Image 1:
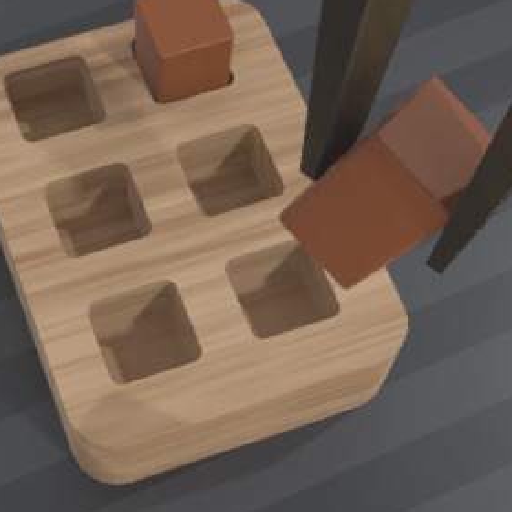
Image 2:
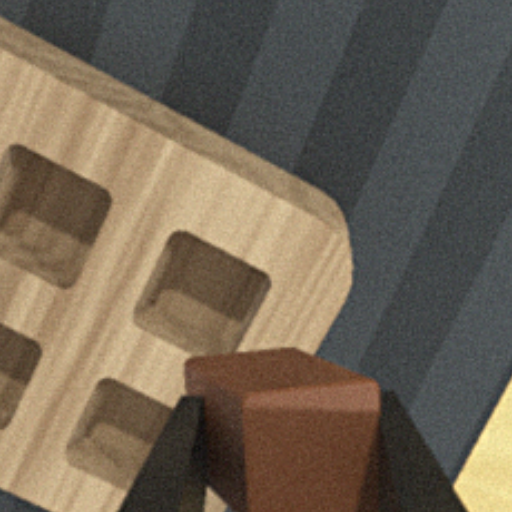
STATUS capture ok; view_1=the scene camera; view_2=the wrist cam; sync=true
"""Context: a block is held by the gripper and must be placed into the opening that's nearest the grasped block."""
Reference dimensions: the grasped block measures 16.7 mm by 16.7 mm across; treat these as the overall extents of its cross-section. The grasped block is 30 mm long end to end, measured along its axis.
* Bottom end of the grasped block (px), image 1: [338, 226]
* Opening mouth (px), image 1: [282, 287]
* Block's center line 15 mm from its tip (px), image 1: [388, 188]
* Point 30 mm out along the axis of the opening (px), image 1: [301, 210]
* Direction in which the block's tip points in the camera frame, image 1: [-0.36, 0.30, 0.88]
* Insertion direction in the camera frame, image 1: [0.00, 0.41, 0.91]
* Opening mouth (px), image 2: [200, 300]
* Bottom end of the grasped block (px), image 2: [245, 411]
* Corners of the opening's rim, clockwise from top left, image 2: [174, 224], [276, 277], [225, 371], [126, 322]
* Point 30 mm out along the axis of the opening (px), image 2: [184, 360]
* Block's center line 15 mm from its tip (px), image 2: [277, 432]
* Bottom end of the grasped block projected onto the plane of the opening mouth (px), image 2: [255, 321]
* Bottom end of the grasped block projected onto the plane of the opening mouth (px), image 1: [306, 328]
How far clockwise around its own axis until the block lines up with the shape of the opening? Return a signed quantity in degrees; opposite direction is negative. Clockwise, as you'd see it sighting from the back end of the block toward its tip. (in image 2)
+29
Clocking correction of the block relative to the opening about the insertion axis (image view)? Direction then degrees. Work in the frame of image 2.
CW 29 deg
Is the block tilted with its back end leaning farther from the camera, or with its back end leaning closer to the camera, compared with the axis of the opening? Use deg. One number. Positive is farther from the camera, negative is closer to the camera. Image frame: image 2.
-15
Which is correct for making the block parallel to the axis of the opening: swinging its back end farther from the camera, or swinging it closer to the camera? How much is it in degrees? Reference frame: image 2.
15 deg farther
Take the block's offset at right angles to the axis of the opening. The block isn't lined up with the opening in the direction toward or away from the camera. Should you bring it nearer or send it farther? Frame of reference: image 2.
Nearer
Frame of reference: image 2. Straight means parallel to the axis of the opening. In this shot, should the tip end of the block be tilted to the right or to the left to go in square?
It should be tilted to the right.
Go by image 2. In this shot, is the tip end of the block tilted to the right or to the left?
It's tilted to the left.
